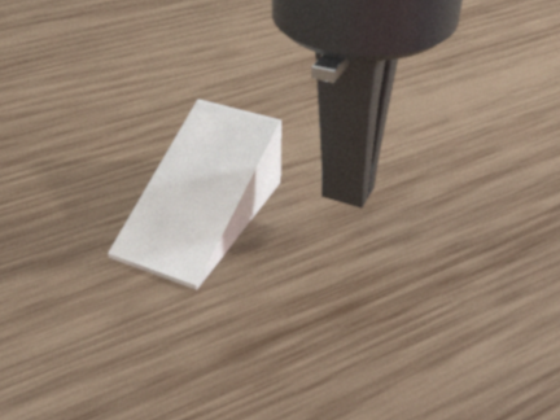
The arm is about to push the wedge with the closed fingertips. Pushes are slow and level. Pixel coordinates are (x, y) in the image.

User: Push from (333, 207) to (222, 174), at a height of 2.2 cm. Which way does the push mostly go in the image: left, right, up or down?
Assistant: left

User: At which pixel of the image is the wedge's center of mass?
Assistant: (211, 182)

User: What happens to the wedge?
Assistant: It slides along with almost no turn.
